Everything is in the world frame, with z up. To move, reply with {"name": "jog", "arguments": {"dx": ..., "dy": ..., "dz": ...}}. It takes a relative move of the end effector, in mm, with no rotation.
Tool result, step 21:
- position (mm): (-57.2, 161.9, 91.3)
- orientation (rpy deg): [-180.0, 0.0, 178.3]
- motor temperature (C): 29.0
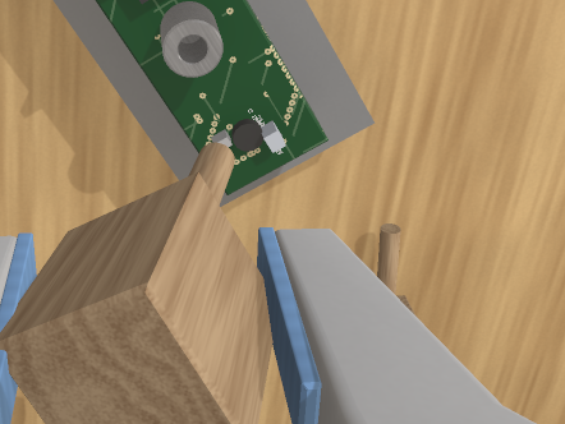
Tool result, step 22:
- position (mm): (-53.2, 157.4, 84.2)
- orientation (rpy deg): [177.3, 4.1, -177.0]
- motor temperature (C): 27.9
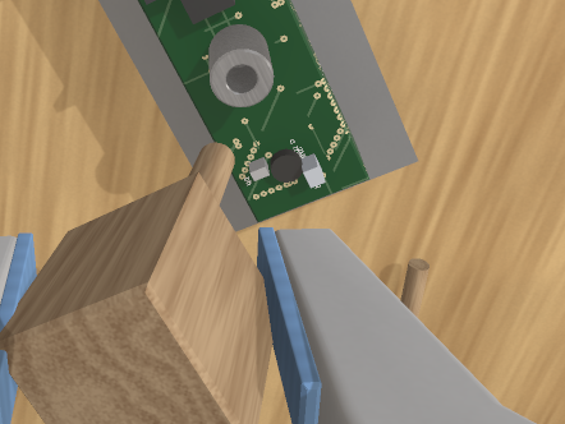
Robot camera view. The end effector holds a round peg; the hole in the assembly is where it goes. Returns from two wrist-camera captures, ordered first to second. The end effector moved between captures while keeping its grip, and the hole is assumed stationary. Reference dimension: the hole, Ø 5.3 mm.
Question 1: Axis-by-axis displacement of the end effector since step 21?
(4.0, -4.5, -7.1)
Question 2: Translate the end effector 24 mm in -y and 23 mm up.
{"name": "jog", "arguments": {"dx": 0.0, "dy": -24.0, "dz": 23.0}}
